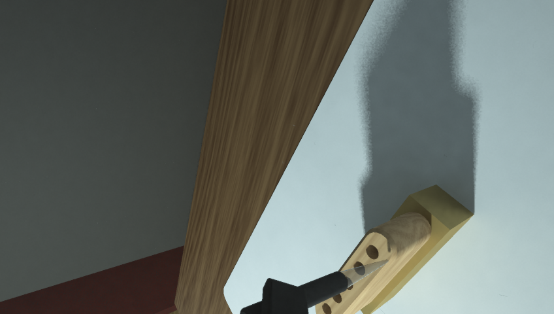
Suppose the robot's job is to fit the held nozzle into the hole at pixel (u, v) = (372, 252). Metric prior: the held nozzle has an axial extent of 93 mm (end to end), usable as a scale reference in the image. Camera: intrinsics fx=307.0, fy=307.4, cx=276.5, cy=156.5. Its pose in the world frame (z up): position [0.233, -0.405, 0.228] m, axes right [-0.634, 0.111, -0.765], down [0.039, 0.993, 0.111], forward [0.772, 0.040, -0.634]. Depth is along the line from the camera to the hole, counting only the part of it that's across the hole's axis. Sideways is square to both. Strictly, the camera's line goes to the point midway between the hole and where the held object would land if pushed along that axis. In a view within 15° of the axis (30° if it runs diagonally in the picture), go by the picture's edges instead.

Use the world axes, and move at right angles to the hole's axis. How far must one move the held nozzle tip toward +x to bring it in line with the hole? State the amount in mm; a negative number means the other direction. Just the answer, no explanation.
10

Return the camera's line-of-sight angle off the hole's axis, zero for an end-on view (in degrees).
40°

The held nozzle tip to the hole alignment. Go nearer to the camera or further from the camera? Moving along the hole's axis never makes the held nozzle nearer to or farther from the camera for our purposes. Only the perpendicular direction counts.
Further

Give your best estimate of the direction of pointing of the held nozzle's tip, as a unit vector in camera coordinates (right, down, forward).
[0.75, 0.00, 0.66]

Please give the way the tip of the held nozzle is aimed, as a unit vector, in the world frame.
[0.03, 0.11, -0.99]

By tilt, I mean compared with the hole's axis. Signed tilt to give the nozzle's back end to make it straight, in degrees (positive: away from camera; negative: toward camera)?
+5°

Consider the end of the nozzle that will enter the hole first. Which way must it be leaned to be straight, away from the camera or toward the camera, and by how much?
Toward the camera, 5°

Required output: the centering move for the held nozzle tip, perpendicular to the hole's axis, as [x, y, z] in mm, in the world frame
[10.3, -2.0, 0.0]

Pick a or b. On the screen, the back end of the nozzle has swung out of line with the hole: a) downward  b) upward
b

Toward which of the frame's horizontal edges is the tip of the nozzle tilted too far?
Toward the bottom edge

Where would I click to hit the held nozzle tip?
x=387, y=260

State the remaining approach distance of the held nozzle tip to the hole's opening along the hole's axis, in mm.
2 mm

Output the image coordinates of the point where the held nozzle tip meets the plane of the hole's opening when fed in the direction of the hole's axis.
x=389, y=259

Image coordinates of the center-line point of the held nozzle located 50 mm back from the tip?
x=327, y=286
